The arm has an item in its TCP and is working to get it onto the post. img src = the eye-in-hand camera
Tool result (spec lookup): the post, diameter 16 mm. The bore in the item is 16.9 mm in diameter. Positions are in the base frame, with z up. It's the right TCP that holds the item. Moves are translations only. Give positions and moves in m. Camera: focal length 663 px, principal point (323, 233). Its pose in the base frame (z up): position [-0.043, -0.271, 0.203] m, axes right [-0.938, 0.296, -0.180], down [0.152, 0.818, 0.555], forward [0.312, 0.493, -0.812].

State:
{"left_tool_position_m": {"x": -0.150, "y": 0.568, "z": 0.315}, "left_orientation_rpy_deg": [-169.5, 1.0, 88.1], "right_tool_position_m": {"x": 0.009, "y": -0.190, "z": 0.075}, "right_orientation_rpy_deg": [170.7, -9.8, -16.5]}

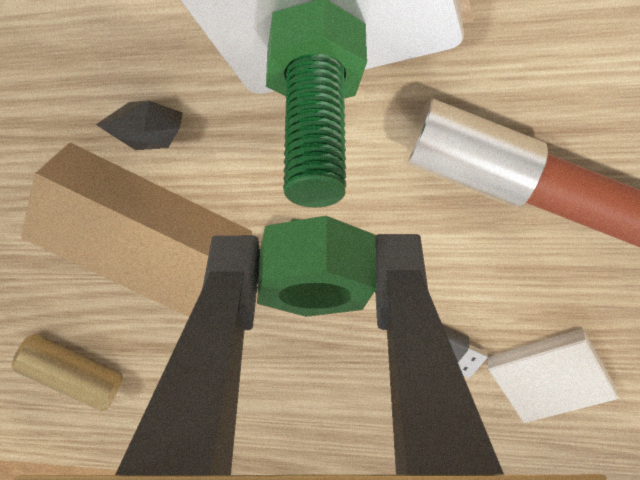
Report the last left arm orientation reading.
[-169.5, 1.0, 88.1]

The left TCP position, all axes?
{"x": -0.150, "y": 0.568, "z": 0.315}

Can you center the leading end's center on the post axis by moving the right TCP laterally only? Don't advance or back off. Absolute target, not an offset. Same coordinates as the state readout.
{"x": 0.009, "y": -0.190, "z": 0.075}
